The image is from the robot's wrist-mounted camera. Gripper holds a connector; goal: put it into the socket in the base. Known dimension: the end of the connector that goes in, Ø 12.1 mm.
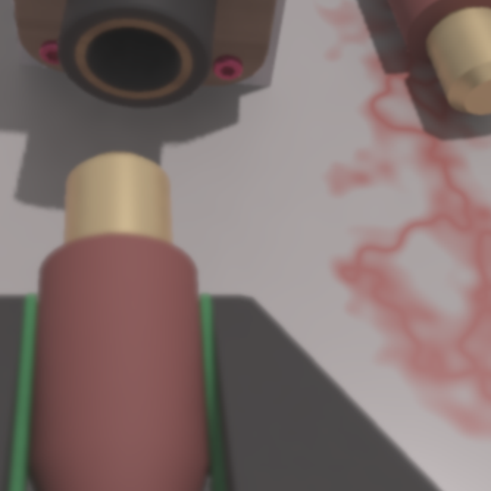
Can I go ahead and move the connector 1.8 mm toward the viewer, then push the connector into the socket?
Not yet. Tilt the connector's rear end 6.6° to the left and 2.7° away from the viewer, pivoting on its tip. Then make that move, and guide it straight in.

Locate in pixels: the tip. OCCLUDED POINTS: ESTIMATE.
[118, 174]

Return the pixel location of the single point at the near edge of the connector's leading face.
[121, 152]

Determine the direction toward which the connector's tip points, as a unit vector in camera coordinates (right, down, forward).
[0.00, -0.76, 0.65]

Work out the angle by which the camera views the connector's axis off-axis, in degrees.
52.5

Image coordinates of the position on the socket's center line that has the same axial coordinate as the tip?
[118, 165]

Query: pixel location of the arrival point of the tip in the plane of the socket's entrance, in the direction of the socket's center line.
[133, 69]
